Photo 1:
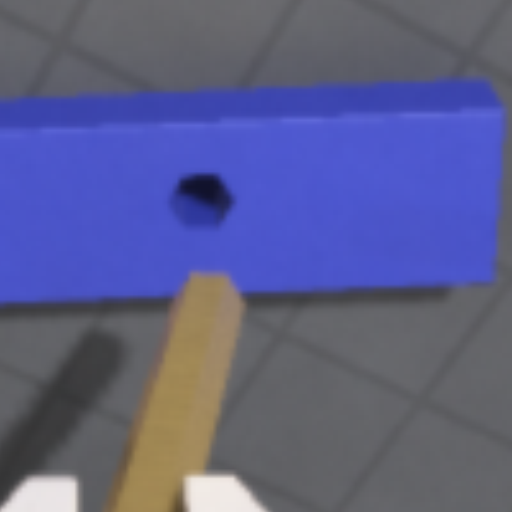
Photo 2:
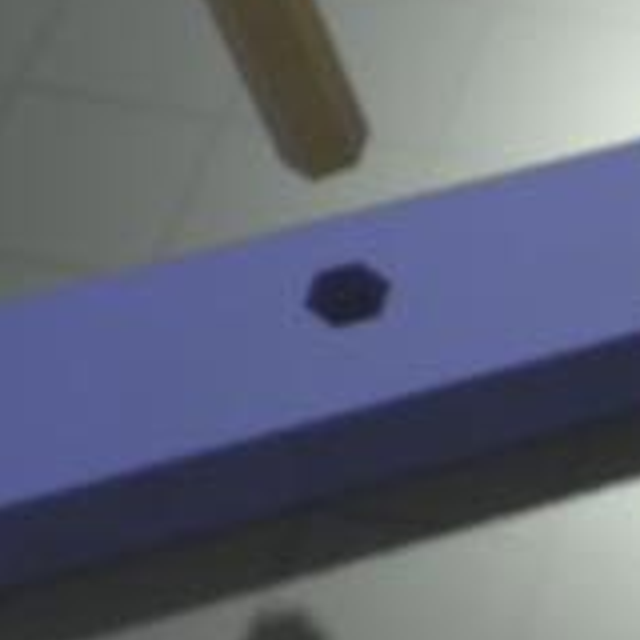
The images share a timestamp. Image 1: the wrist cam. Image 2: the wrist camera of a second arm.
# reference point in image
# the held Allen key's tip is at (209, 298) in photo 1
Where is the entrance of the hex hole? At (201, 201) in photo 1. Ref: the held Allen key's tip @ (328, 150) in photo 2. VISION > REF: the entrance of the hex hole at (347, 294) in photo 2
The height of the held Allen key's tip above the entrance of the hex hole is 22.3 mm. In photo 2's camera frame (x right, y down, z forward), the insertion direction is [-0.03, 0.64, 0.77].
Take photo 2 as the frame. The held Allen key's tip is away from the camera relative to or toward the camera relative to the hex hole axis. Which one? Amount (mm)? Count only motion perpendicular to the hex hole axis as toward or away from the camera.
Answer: toward, 2 mm
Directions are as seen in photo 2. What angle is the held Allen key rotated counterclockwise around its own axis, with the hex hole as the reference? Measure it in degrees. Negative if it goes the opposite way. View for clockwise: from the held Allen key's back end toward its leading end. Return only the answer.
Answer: -1
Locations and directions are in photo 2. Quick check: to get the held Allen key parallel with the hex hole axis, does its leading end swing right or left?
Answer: left
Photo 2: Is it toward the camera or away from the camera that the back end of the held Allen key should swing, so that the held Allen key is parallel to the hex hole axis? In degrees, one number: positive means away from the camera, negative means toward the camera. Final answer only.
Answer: +1
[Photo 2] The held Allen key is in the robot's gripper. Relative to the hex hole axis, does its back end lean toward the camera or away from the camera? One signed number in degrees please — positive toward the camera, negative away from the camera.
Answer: +1
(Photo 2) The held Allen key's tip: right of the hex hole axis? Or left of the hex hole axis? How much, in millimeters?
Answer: 0 mm
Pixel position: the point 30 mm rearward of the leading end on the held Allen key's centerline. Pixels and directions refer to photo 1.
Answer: (169, 441)
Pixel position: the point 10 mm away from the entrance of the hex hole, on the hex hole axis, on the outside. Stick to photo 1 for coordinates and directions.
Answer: (204, 236)
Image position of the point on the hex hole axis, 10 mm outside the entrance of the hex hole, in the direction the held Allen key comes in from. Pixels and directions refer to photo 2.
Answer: (336, 226)
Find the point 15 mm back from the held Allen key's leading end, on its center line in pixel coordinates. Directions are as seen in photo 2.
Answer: (276, 36)
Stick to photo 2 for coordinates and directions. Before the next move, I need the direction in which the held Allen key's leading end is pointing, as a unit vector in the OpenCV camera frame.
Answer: [0.14, 0.59, 0.79]
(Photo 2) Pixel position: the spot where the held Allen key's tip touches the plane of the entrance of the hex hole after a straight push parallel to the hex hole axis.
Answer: (353, 308)
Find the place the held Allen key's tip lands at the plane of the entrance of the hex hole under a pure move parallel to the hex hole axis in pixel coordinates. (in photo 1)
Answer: (202, 215)
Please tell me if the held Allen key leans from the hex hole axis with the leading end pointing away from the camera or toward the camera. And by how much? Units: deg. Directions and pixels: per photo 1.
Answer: away, 1°
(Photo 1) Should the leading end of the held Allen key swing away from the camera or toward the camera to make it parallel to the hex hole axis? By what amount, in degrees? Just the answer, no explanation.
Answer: toward, 1°
